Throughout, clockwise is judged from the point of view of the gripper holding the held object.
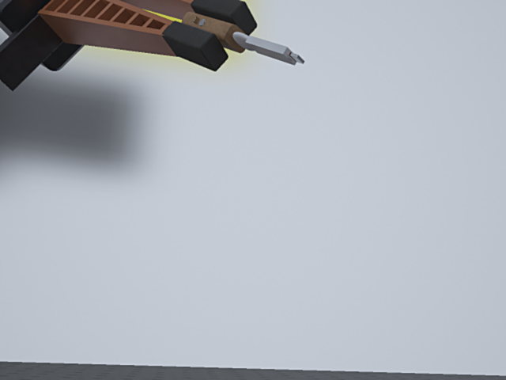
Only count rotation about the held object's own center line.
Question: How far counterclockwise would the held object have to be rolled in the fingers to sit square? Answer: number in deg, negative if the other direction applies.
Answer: 15
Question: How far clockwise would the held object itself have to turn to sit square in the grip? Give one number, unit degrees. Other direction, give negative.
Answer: -15
